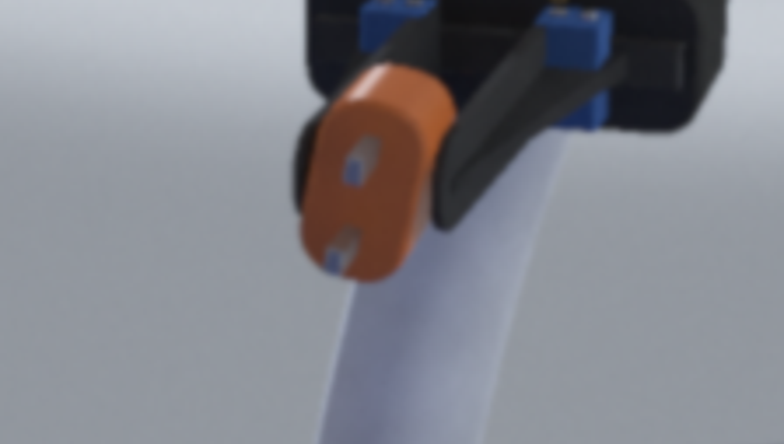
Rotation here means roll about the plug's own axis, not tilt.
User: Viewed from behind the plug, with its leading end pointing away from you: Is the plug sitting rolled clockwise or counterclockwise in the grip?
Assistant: Counterclockwise

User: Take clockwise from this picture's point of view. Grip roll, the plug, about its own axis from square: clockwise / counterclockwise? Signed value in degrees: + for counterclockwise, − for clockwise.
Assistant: -12
